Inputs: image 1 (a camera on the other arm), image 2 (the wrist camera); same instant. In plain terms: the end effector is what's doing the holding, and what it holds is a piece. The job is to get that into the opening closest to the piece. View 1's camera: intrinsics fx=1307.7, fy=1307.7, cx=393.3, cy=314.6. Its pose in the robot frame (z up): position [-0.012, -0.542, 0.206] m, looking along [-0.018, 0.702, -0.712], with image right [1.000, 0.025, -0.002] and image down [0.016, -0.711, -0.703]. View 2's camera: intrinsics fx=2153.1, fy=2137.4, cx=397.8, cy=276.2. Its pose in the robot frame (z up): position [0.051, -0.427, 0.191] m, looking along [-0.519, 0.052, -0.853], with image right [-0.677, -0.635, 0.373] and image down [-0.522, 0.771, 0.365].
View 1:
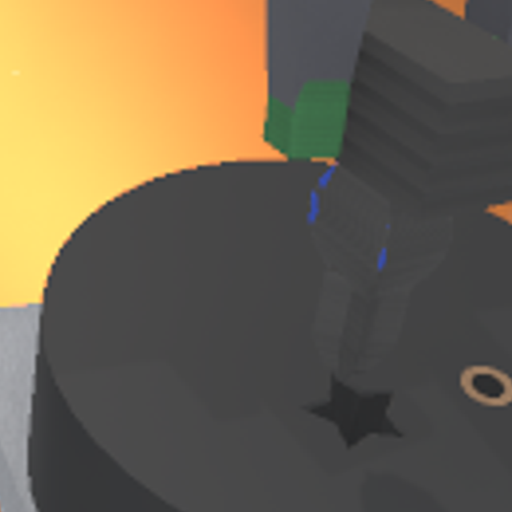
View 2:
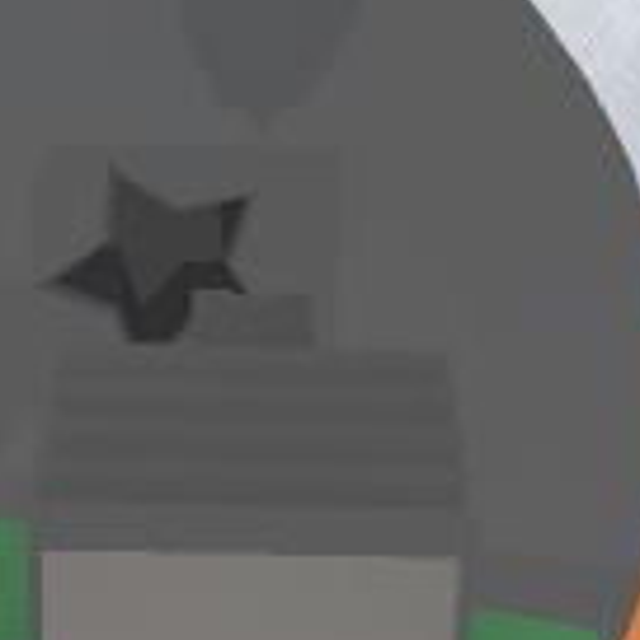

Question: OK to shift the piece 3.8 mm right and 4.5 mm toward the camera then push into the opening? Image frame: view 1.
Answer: No. That move goes the wrong way. Swing the piece's tail end 2° right and 6° toward the camera, pivoting on its tip. Turn it 10° clockwise, as seen from its tail end. Move the piece 3.8 mm right and 4.5 mm away from the camera. Then guide it straight in.
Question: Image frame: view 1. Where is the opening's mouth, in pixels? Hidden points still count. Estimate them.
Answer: [358, 410]
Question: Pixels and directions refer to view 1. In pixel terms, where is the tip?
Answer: [344, 368]
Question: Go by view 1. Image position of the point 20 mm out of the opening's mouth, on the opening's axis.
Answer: [387, 313]
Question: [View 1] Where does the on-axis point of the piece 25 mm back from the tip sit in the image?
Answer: [379, 224]
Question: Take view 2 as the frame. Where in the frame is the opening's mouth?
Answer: [164, 271]
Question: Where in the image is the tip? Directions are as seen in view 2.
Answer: [251, 321]
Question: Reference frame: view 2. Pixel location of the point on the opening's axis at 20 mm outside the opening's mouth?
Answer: [169, 369]
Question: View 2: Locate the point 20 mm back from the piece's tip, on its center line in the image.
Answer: [249, 464]
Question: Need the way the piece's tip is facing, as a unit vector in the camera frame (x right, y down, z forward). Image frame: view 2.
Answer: [-0.06, -0.42, 0.90]
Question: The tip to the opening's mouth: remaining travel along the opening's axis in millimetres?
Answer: 11.2 mm
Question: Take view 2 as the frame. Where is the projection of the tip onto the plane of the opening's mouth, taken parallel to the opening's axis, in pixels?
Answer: [243, 270]
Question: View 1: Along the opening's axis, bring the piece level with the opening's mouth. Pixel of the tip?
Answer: [329, 421]
